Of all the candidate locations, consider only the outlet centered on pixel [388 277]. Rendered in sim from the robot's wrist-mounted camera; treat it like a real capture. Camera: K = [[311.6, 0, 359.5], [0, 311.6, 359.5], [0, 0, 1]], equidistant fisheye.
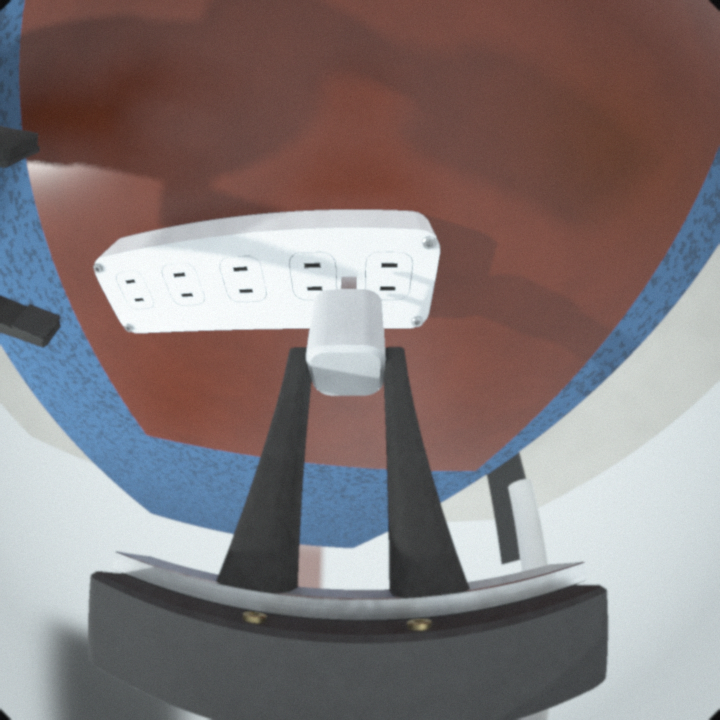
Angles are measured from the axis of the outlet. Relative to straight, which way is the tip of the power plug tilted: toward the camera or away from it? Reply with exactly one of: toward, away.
toward
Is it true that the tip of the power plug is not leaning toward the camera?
No
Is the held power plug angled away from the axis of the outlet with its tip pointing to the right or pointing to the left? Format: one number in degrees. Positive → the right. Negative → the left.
+1
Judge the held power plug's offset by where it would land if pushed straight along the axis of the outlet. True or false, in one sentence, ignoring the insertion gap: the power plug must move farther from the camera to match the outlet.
True, it must move farther from the camera.
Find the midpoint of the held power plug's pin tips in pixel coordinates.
(349, 288)
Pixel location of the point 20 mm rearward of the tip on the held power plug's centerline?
(348, 324)
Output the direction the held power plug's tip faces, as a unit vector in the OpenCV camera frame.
[0.00, -0.82, 0.58]
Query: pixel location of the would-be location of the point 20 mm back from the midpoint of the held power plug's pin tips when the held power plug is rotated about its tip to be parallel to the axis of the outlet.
(348, 319)
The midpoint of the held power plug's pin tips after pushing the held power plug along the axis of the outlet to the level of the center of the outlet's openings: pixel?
(350, 273)
